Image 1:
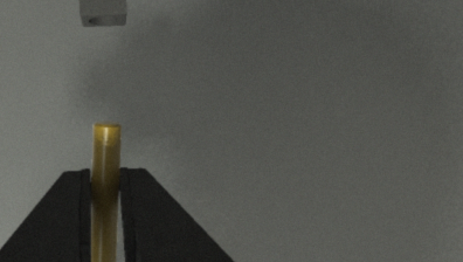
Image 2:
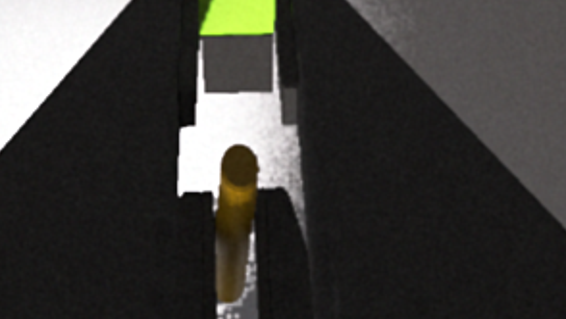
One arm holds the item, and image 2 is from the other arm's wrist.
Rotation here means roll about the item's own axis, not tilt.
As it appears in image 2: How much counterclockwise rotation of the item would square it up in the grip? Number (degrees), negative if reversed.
0
